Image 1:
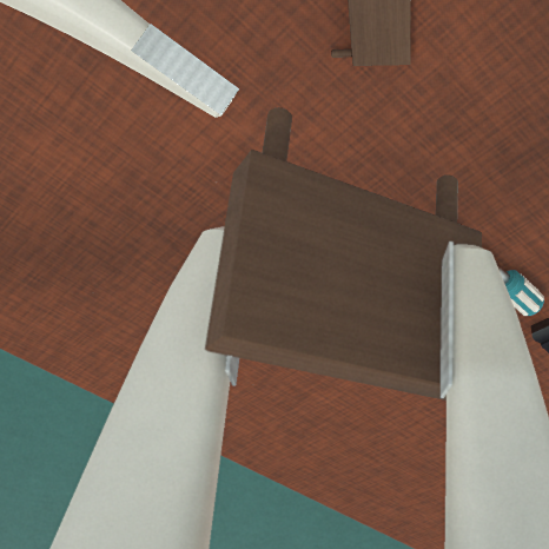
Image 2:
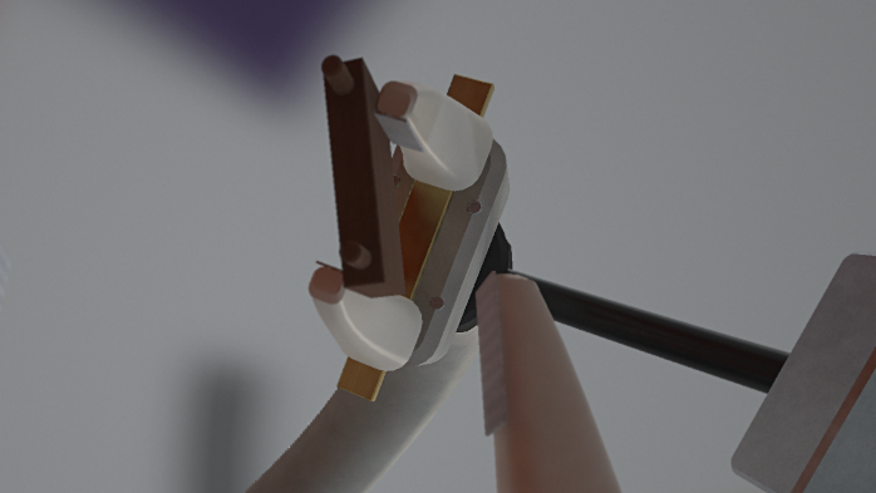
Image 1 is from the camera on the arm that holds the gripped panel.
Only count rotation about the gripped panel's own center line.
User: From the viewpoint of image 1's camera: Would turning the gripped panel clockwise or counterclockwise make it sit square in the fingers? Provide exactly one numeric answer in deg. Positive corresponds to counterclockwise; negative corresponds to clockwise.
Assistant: +27
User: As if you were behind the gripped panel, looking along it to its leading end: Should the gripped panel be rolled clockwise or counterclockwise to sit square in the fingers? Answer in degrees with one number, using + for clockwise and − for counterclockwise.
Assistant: -27
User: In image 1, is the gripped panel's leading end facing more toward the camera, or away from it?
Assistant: Away
